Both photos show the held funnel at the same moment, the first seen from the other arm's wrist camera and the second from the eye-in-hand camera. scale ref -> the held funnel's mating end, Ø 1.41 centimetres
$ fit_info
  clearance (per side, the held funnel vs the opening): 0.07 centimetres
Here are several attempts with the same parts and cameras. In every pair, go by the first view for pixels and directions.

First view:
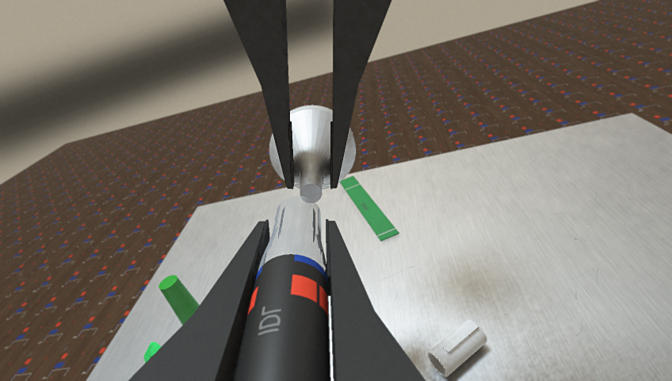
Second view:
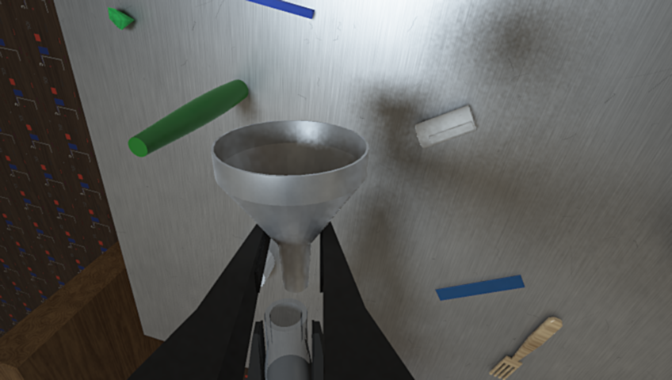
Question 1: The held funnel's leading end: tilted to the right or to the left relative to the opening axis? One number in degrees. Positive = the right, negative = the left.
0

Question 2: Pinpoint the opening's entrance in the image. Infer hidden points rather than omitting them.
(298, 215)

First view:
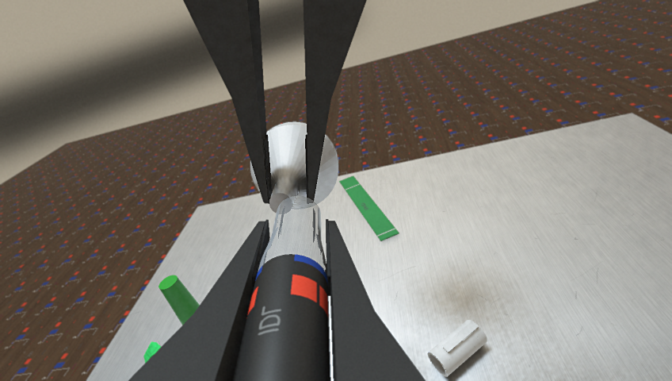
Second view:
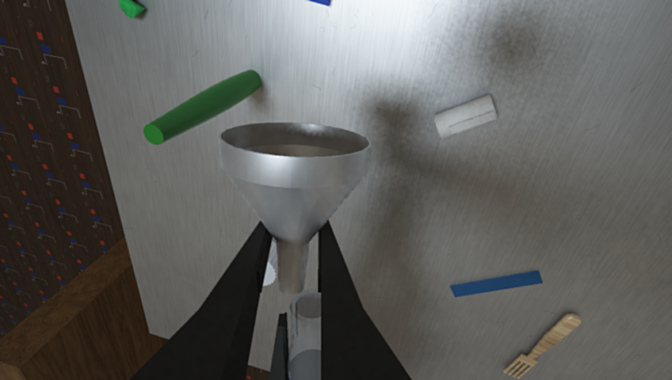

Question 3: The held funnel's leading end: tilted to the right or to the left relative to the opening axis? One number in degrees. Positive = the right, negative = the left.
-4

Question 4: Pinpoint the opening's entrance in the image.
(298, 215)

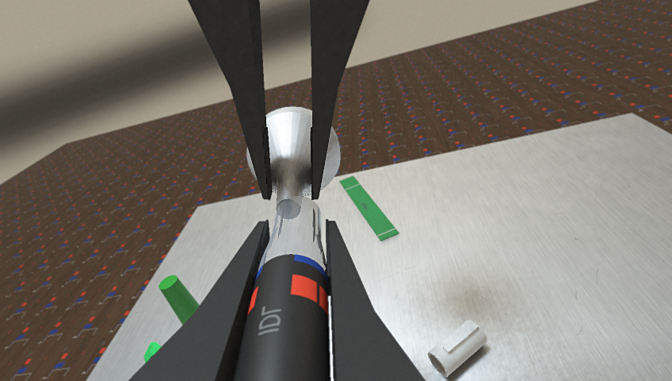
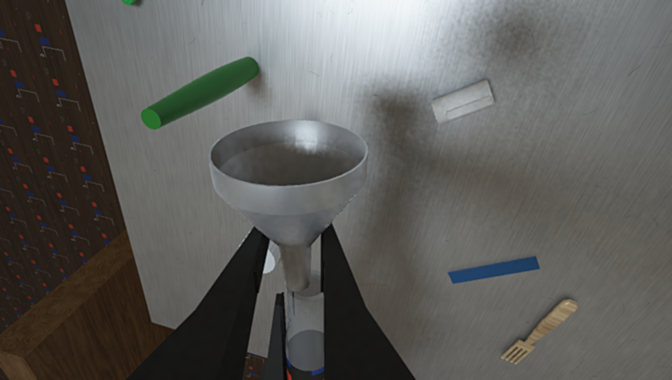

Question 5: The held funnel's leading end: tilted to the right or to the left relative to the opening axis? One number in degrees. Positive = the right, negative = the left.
+1

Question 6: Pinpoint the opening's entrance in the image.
(298, 215)
